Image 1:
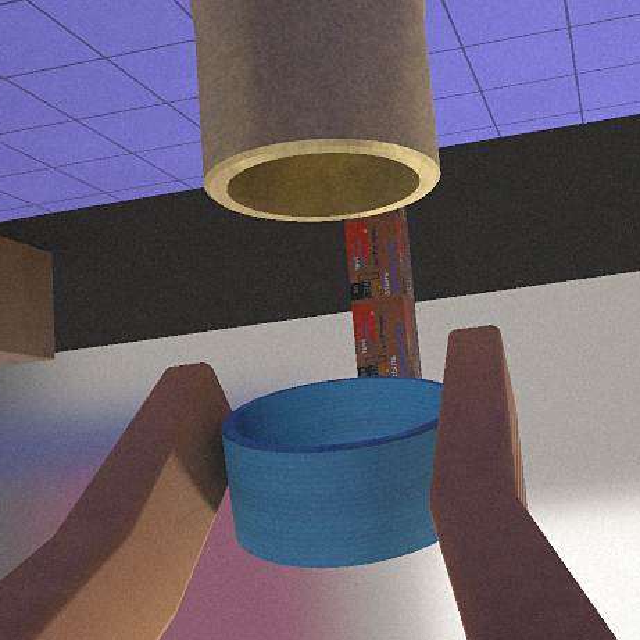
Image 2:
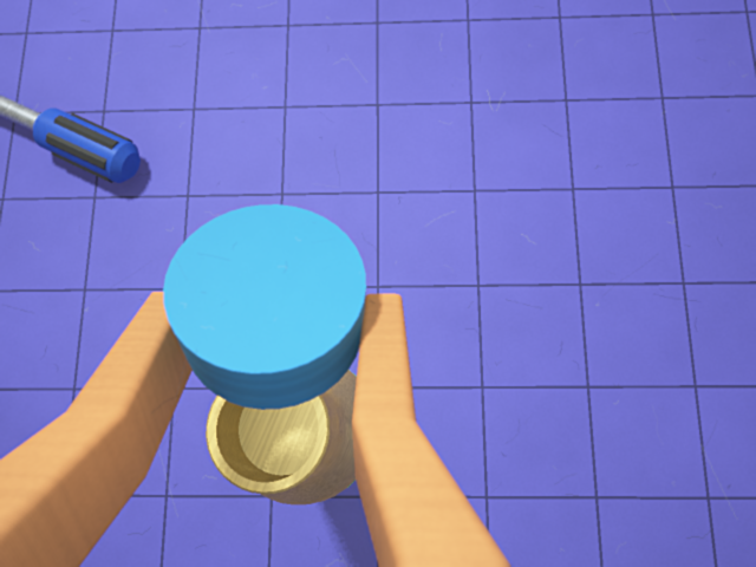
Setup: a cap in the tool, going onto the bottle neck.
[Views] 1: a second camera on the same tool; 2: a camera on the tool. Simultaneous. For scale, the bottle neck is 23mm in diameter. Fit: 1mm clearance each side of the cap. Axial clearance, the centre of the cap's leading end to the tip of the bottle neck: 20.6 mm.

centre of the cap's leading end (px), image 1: (344, 407)
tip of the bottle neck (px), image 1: (325, 188)
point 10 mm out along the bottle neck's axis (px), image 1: (333, 286)
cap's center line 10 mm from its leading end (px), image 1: (353, 489)
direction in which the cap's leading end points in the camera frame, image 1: [-0.07, -0.98, -0.21]
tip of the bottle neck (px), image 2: (266, 428)
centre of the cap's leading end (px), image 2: (274, 326)
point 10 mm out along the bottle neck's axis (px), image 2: (253, 429)
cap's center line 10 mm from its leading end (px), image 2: (268, 291)
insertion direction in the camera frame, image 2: [0.04, 0.22, 0.97]
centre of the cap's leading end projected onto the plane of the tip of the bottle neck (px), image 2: (297, 342)
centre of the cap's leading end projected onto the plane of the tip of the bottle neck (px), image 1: (330, 234)
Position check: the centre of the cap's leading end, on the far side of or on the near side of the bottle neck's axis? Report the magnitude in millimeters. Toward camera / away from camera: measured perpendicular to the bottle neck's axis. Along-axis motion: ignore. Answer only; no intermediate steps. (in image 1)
17 mm to the far side
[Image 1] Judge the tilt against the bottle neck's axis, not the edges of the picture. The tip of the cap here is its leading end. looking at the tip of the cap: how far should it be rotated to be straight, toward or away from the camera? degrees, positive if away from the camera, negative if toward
+21°
